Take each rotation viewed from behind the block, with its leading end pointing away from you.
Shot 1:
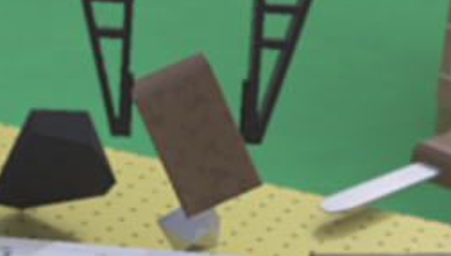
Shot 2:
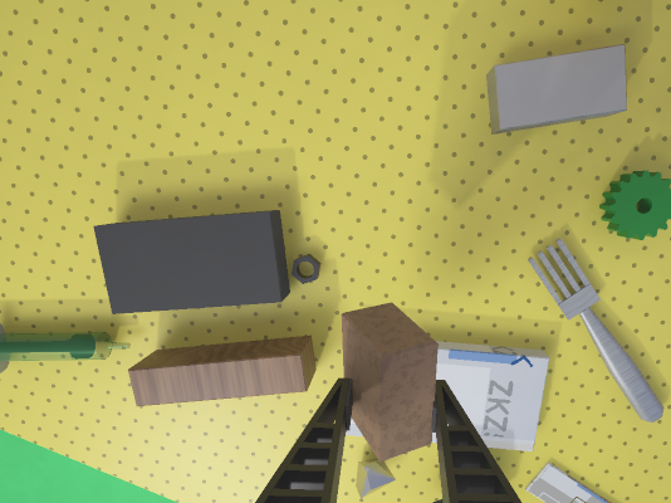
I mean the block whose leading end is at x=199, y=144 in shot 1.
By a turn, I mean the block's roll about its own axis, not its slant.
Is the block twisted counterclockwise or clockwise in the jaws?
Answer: clockwise
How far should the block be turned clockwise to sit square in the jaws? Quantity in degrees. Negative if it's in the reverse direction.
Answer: -27
